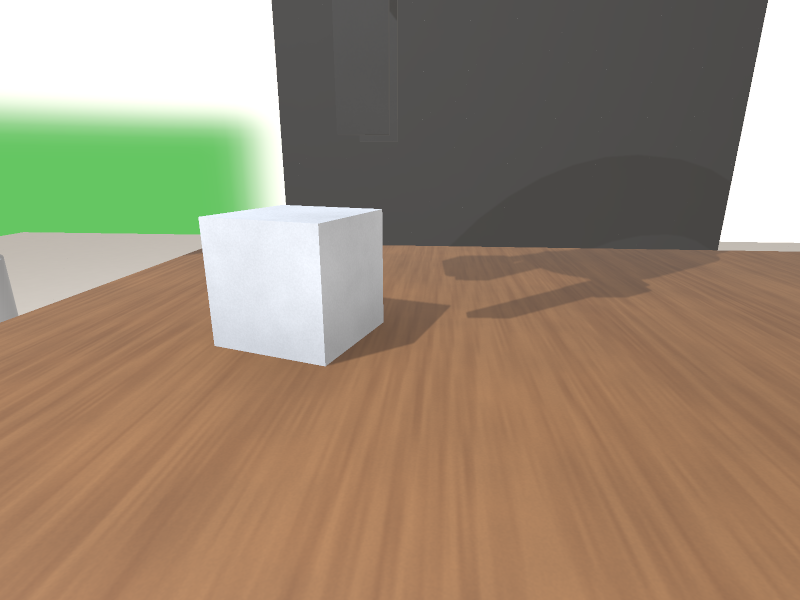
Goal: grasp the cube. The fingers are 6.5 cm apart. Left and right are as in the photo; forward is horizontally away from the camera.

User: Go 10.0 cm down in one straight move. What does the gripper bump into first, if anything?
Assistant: The cube
